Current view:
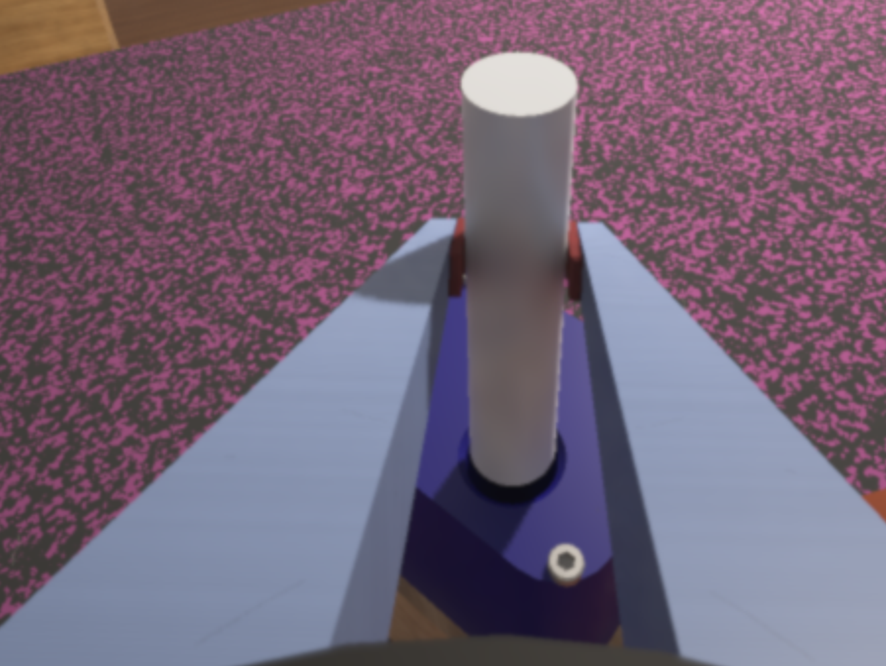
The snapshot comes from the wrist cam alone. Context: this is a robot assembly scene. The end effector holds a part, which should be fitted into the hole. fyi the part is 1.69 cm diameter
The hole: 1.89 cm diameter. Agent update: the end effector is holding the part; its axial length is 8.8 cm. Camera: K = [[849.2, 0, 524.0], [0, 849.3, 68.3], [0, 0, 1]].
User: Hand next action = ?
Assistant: It's lined up and straight, so guide it straight in.

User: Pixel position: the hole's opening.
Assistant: [512, 454]

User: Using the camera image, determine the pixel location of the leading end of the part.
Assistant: [512, 448]

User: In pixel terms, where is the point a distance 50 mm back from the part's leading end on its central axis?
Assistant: [515, 268]

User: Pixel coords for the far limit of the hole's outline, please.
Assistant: [513, 413]

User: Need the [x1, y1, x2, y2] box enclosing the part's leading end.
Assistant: [474, 415, 550, 484]

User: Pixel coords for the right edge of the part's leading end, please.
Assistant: [550, 449]

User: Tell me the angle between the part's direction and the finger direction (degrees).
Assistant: 67 deg

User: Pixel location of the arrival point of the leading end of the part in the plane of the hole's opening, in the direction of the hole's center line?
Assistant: [512, 454]

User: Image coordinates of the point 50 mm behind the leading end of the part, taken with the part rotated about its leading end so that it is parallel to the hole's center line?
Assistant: [517, 268]

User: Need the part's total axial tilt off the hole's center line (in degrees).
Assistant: 0 deg
